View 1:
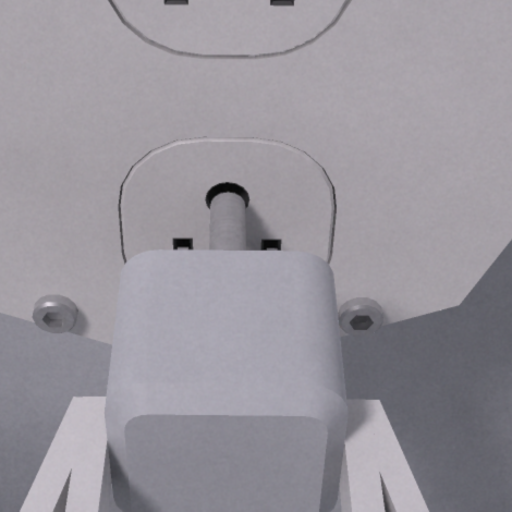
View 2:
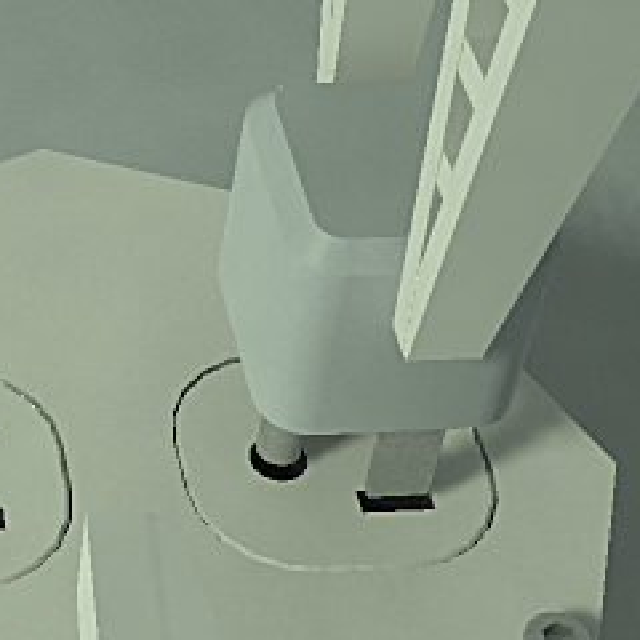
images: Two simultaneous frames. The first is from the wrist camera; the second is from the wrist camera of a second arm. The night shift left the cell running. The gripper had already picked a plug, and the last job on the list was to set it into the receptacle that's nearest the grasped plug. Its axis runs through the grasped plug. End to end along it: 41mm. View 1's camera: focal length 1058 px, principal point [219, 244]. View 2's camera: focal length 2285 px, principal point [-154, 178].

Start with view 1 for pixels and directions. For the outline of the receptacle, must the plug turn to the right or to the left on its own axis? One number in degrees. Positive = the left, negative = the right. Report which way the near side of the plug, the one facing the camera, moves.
0
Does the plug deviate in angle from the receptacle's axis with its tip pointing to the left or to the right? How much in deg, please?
0°
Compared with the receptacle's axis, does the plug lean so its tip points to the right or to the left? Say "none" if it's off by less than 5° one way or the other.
none
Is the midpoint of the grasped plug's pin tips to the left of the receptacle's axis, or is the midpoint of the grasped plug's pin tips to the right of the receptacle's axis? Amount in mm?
right, 0.1 mm
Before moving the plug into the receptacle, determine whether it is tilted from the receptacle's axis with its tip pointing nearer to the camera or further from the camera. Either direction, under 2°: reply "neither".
neither
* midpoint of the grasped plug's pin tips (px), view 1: [227, 236]
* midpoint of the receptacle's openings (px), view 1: [227, 231]
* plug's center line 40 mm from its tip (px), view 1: [225, 467]
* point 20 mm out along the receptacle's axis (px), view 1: [226, 333]
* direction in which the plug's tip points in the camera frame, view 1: [0.01, -0.66, 0.75]
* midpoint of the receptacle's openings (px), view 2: [332, 456]
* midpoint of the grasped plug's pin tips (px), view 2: [332, 448]
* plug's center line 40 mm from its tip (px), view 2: [401, 164]
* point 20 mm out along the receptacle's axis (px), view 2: [364, 323]
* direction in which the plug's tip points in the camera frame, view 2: [-0.02, 0.75, 0.67]
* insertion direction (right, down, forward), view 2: [-0.02, 0.75, 0.67]
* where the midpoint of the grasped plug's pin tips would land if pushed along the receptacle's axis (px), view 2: [330, 455]
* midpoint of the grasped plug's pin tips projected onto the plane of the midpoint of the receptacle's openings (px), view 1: [227, 230]
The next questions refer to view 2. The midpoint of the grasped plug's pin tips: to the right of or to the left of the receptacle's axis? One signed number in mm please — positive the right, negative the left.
-0.2
